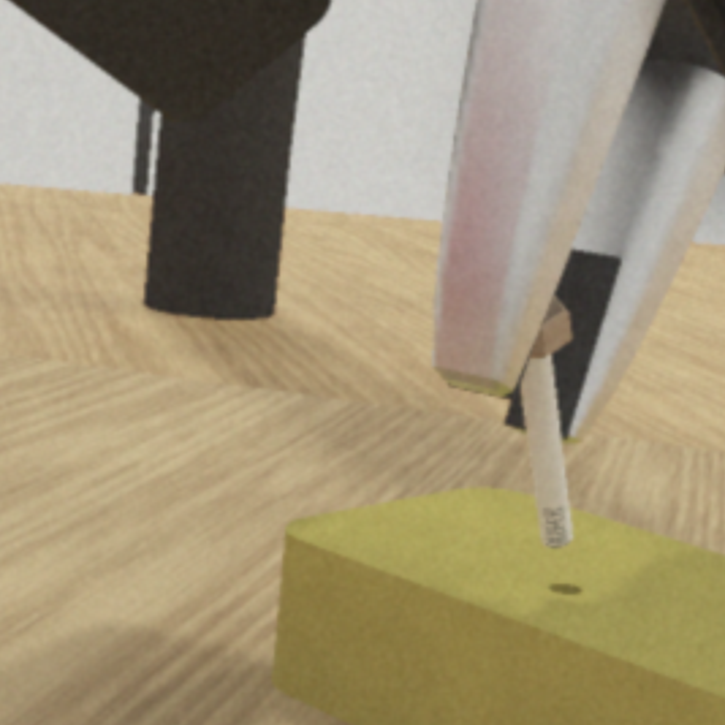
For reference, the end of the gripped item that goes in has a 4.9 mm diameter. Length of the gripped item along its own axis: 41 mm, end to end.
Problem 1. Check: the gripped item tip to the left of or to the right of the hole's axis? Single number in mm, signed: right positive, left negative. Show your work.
Tip at (557, 542), hole at (564, 588)
Gap along the axis ≈ 8.1 mm
Pushed straight in, it lands at (551, 592)
Its miss has a component of 12.7 px left
Scale that way ≈ 6.38 px/mm
Offset = 12.7 / 6.38 = 2.0 mm
Answer: -2.0
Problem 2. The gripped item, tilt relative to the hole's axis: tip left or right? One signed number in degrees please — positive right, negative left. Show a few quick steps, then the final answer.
Tip at (557, 542)
30 mm back along its center line: (536, 378)
If it were straight, that would be at (579, 352)
The difference has a component of 37.9 px left
At about 6.71 px/mm, that's 37.9 / 6.71 = 5.6 mm
Its upper end leans asin(5.6 / 30) = 11° that way, so its tip points right
Answer: 11
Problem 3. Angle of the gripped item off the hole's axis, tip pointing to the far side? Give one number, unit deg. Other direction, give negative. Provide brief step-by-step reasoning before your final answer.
If it were straight, the gripped item would be seen about 74° from end-on
It's seen about 52° from end-on
Its upper end leans 74 - 52 = 22° to the near side, so its tip points to the far side
Answer: 22
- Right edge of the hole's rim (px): (582, 590)
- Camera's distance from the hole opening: 24.4 cm
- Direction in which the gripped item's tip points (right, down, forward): [0.07, 0.87, 0.49]
